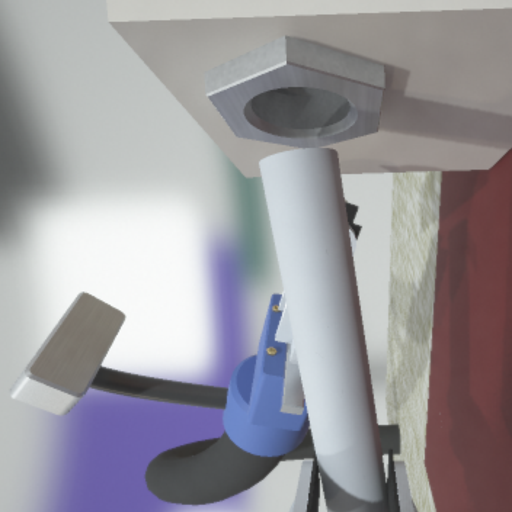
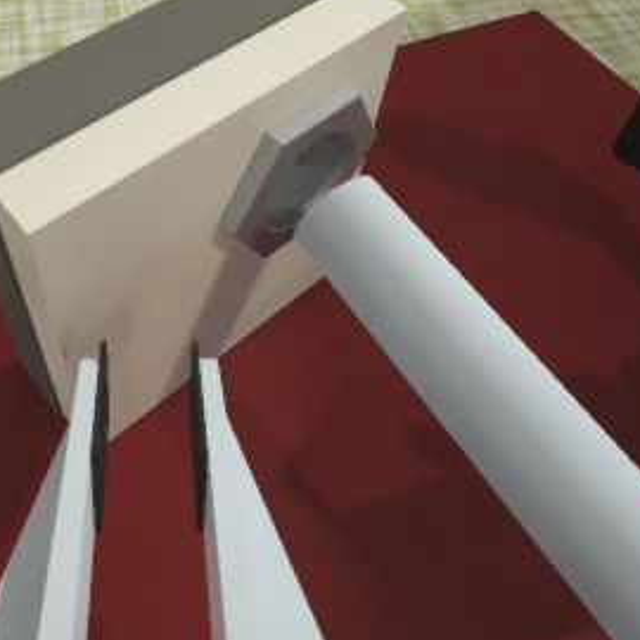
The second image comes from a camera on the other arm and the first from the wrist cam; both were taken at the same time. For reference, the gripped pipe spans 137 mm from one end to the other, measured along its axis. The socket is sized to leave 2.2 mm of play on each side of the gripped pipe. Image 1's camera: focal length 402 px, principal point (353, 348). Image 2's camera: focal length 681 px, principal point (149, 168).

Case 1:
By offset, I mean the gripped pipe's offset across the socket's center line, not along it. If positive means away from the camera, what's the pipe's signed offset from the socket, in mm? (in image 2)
-3.1 mm

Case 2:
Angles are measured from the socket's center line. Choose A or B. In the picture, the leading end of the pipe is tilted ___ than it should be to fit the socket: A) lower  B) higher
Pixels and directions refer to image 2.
B

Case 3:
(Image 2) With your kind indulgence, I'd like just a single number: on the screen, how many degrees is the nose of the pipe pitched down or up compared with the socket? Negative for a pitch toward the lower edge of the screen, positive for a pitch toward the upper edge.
+10°

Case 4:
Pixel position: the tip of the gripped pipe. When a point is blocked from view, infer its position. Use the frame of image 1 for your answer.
(298, 158)

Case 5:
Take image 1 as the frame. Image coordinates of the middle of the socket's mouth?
(301, 116)

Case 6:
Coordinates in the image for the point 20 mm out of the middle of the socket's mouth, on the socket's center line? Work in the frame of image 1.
(305, 192)

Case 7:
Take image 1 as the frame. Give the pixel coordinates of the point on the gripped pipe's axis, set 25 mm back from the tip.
(314, 248)

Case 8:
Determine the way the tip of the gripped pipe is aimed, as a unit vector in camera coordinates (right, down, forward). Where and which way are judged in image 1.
[-0.15, -0.96, -0.25]

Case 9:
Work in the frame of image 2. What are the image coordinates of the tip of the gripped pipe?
(334, 209)

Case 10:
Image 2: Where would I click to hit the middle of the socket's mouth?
(310, 182)

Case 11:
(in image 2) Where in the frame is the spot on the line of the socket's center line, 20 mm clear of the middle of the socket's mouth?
(375, 234)

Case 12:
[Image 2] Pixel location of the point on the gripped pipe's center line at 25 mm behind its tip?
(407, 296)

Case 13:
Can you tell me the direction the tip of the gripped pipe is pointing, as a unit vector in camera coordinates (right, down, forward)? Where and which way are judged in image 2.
[-0.49, -0.71, 0.50]

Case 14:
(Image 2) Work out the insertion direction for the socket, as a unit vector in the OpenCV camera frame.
[-0.61, -0.58, 0.55]

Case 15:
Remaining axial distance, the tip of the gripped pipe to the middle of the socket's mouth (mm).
9.9 mm

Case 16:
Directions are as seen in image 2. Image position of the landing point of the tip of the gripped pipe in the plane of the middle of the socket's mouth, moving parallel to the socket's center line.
(302, 184)

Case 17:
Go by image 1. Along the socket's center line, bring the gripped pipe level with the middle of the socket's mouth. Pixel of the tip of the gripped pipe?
(297, 121)
